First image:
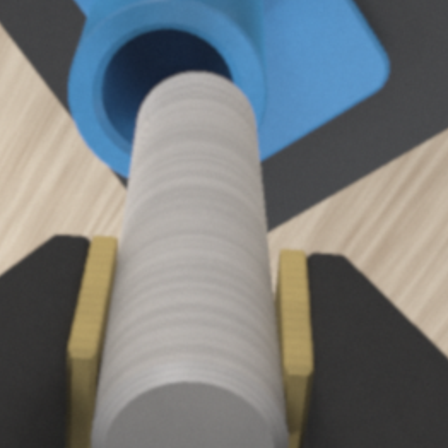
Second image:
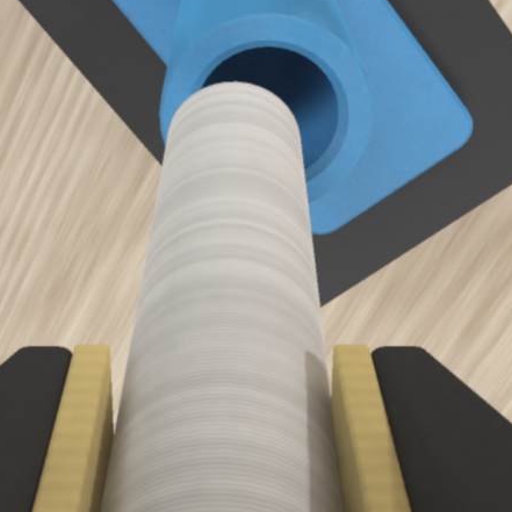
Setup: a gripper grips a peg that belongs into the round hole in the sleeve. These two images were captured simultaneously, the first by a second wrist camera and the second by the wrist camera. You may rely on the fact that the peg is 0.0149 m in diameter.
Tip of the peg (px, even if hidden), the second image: [233, 139]
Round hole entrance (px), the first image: [167, 96]
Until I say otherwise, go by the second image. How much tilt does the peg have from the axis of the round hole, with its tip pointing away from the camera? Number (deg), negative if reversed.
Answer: -3
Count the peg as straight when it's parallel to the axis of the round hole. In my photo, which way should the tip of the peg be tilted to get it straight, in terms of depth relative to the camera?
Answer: Away from the camera
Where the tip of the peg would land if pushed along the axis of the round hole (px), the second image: [233, 113]
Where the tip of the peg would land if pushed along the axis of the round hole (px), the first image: [197, 103]
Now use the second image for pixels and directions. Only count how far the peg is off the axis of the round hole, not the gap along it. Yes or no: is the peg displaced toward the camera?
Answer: Yes
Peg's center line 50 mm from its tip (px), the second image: [223, 473]
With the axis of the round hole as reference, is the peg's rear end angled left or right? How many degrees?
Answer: Left, 1°
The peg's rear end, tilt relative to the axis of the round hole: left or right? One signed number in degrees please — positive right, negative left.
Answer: -1
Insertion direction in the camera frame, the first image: [0.08, -0.50, 0.86]
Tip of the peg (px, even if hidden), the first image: [196, 127]
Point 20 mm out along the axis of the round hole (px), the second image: [274, 190]
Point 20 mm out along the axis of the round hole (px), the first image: [159, 157]
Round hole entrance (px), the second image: [267, 118]
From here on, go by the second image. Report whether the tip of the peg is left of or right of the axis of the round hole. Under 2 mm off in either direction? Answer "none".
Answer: Left
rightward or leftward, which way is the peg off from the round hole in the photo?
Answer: leftward
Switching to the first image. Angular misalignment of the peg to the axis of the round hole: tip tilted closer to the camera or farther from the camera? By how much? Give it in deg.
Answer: Farther, 3°
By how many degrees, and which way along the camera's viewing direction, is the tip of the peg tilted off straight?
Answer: 3° away from the camera
